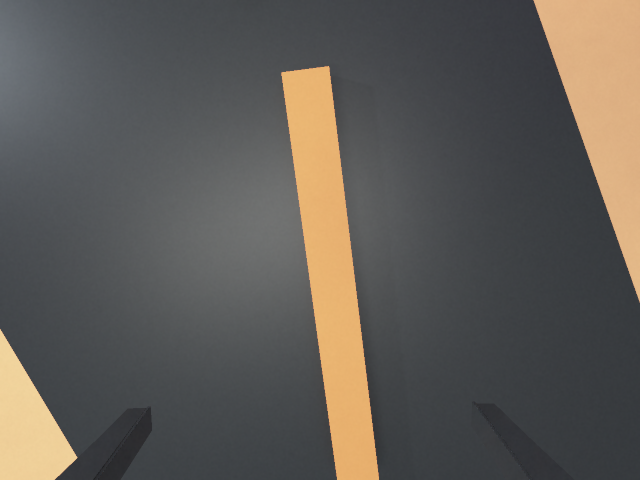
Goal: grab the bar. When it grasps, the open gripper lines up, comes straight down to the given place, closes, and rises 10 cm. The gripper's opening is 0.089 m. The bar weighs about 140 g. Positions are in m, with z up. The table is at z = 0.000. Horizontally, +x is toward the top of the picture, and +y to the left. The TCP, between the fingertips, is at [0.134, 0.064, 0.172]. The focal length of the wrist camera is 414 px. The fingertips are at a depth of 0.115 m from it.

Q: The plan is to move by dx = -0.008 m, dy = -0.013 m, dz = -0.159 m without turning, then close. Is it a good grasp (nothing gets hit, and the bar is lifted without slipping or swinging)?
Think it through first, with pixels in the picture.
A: Open fingertips: [264, 292] and [399, 290]
Their height above the table: 0.014 m
Way in: clear.
The fingers overlap it by 0.005 m from their tips.
Width at the pads: 0.029 m
Once gripped, the pads press on it about 5° from head-on.
Weight: about 140 g
Center of mass: [333, 288], 0.001 m horizontally from the middle of where it's gripped
The pads can hold that.
Answer: Yes

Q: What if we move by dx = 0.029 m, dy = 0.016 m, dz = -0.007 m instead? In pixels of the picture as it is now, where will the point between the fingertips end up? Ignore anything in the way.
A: [257, 306]

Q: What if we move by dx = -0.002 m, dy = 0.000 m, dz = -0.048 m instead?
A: [312, 352]

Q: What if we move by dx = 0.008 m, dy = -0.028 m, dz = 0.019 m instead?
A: [433, 428]
